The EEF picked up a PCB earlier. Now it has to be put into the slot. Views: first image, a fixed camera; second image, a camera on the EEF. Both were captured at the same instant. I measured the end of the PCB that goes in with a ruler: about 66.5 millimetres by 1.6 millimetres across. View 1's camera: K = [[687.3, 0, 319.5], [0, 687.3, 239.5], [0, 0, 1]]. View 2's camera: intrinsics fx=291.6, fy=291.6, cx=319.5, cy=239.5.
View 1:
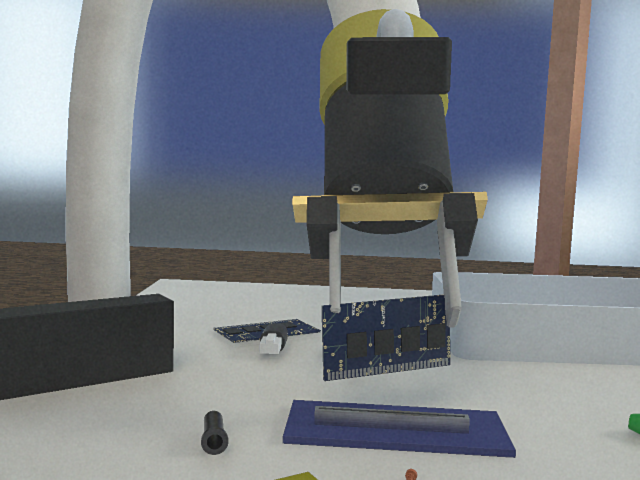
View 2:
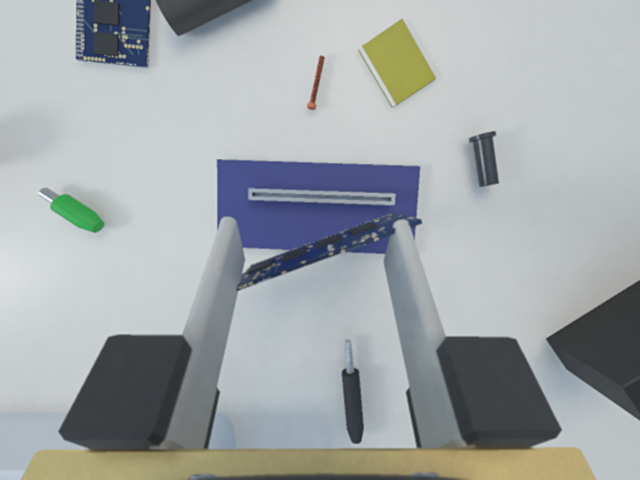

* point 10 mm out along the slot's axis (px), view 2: (320, 196)
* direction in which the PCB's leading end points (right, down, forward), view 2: [-0.02, -0.15, 0.99]
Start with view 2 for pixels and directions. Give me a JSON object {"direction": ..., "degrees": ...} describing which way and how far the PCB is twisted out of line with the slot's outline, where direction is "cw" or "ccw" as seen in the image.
{"direction": "ccw", "degrees": 22}
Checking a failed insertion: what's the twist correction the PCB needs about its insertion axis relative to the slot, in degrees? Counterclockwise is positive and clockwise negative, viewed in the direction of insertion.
-22°
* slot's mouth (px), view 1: (391, 412)
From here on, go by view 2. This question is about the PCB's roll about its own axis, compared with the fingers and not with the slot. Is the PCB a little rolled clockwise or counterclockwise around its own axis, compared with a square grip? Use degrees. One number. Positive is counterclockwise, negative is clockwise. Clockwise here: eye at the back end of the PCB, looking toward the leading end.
21
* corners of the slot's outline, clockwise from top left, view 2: (253, 192), (389, 197), (389, 201), (253, 196)
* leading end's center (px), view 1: (388, 372)
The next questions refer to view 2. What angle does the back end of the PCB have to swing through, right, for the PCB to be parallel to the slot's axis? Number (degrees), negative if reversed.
-3
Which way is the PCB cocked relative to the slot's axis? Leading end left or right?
left
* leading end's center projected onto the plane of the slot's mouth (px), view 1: (387, 397)
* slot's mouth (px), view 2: (321, 196)
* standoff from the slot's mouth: 12.2 mm
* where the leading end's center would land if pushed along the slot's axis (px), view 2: (322, 237)
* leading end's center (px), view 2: (321, 240)
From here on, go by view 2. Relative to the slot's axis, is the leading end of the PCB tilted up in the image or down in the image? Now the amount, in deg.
2° up
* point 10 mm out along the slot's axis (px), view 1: (392, 391)
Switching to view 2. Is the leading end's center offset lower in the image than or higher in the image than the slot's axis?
lower
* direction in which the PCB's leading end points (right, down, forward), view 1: [0.03, 0.99, 0.10]
